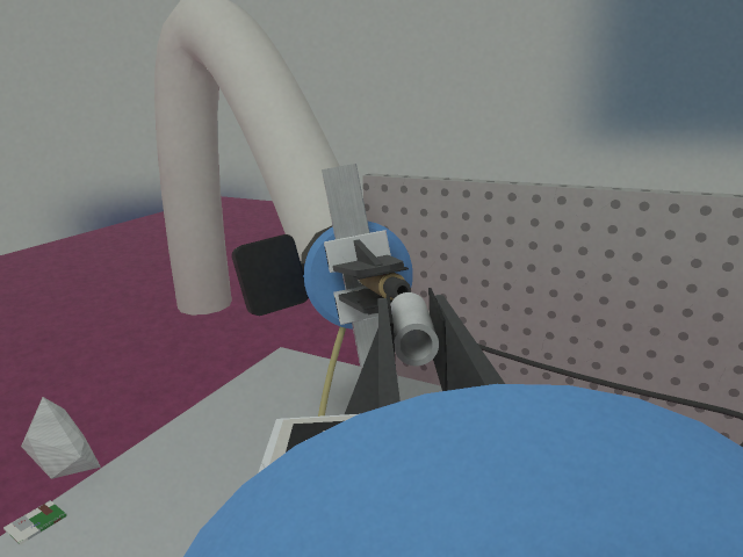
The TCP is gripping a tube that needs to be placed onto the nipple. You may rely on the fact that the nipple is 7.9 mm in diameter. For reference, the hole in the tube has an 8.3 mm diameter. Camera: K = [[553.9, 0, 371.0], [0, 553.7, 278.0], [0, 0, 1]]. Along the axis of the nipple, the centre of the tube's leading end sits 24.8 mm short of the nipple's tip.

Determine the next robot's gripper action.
Swing the tube's rear end 6 degrees right and 11 degrees toward the top of the picture, pivoting on its leading end. Move the tube 2.6 mm right and 4.0 mm toward the top of the picture. Then slide it straight on.
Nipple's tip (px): (402, 291)
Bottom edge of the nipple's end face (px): (402, 299)
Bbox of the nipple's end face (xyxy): [394, 282, 411, 299]
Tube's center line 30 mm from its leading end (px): (416, 344)
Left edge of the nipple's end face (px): (394, 291)
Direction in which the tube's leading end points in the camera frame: [0.00, -0.24, 0.97]
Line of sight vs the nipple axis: 11 degrees
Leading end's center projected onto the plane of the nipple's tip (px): (395, 302)
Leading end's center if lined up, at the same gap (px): (416, 297)
